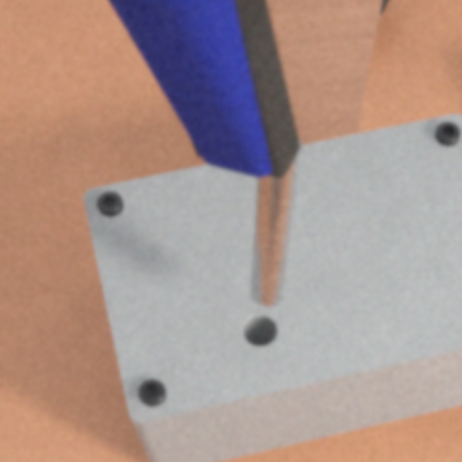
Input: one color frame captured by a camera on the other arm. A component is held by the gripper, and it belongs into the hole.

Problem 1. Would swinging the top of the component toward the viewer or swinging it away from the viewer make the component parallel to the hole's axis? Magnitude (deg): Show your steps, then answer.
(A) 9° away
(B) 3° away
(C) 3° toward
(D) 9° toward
If it were straight, the component would be seen about 30° from end-on
It's seen about 39° from end-on
Its top leans 39 - 30 = 9° away from the viewer, so its bottom points toward the viewer
=> D
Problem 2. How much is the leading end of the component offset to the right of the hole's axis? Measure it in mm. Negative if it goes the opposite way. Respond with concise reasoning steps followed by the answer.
Bottom at (266, 292), hole at (260, 330)
Gap along the axis ≈ 13.4 mm
Pushed straight in, it lands at (268, 325)
Its miss has a component of 8.4 px to the right
Scale that way ≈ 4.77 px/mm
Offset = 8.4 / 4.77 = 1.8 mm
=> 1.8
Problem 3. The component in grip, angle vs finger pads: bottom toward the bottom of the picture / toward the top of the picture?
down
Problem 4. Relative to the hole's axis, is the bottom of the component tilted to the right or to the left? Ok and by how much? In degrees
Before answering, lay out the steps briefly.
Bottom at (266, 292)
50 mm back along its center line: (286, 75)
If it were straight, that would be at (259, 114)
The difference has a component of 29.8 px to the right
At about 6.93 px/mm, that's 29.8 / 6.93 = 4.3 mm
Its top leans asin(4.3 / 50) = 5° that way, so its bottom points to the left
=> 5° left
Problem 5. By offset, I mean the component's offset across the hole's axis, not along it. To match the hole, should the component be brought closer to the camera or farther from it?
Closer
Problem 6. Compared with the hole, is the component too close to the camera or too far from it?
Too far
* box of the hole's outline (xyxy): [243, 315, 277, 345]
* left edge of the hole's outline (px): (243, 331)
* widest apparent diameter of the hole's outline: 34 px
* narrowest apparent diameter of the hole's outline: 30 px
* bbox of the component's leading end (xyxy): [249, 279, 283, 306]
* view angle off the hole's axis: 28°
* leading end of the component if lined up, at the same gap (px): (258, 298)
